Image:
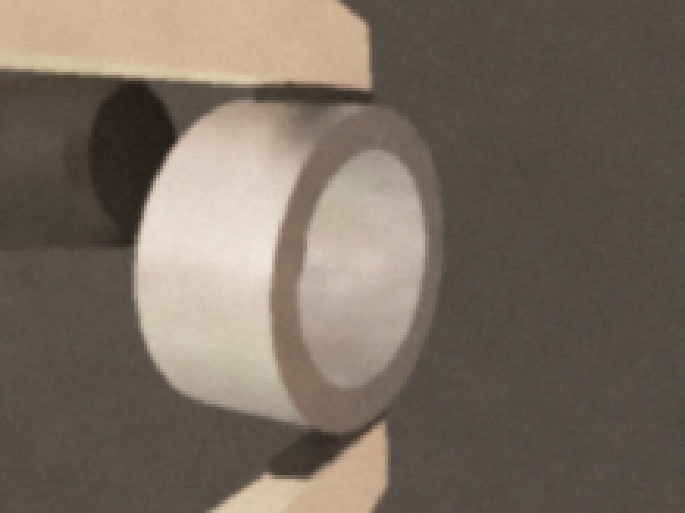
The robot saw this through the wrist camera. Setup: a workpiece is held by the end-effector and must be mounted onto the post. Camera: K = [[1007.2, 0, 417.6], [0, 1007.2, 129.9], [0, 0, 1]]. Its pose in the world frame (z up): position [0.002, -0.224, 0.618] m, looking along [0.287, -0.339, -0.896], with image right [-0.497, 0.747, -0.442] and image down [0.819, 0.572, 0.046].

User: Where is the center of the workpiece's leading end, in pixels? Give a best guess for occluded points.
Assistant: [243, 249]
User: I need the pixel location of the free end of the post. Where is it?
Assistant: [137, 157]
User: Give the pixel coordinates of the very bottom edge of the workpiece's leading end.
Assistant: [232, 399]
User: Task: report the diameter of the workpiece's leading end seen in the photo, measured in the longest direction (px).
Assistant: 305 px
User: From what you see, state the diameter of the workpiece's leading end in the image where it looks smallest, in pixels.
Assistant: 188 px
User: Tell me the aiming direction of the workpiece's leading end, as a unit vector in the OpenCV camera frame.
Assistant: [-0.87, -0.06, 0.48]
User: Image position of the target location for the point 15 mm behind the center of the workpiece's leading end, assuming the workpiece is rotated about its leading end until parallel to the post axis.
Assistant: [354, 248]
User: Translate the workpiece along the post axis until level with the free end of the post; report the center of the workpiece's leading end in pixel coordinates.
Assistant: [145, 250]
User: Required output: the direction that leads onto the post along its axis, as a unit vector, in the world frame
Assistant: [0.61, -0.79, 0.09]
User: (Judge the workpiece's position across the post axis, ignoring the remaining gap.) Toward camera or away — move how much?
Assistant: 1 mm toward the camera.
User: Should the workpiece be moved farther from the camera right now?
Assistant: No
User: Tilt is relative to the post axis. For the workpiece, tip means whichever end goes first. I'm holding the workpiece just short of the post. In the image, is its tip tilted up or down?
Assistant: Up
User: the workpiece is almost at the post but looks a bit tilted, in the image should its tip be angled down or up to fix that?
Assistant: its tip should be angled down.
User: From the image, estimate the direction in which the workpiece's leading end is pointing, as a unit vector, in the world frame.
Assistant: [0.52, -0.85, -0.05]
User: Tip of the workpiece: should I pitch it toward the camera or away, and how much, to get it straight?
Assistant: Toward, 7°
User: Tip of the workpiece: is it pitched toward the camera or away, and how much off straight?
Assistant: Away, 7°
